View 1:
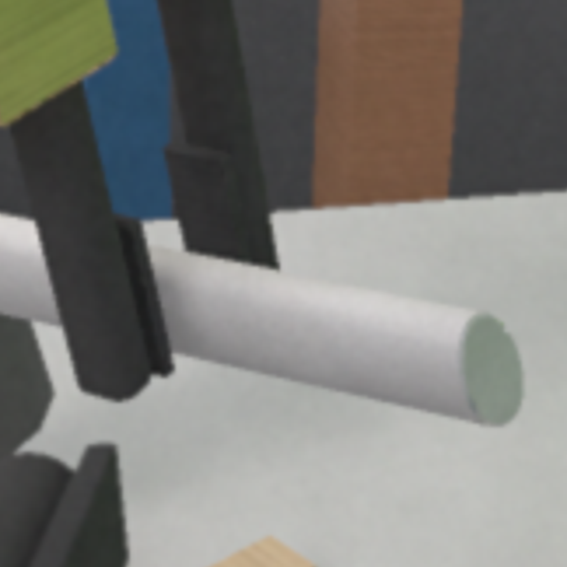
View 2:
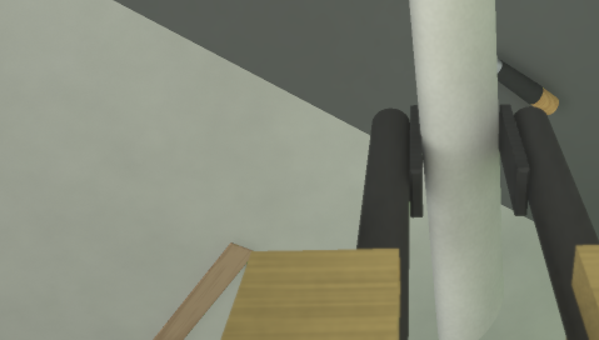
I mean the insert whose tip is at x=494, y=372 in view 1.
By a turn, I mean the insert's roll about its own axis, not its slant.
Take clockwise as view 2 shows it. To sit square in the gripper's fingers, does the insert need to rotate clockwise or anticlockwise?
anticlockwise
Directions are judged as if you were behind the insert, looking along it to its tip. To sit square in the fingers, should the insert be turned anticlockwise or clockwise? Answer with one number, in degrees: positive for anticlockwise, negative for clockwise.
+32
